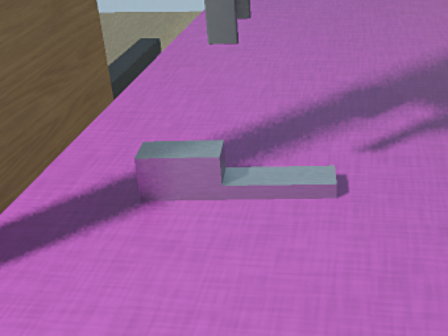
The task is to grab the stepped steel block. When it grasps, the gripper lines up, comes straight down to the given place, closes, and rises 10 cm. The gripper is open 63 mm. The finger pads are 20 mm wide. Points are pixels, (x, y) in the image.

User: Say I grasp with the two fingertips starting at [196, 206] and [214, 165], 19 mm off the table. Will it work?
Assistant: No.
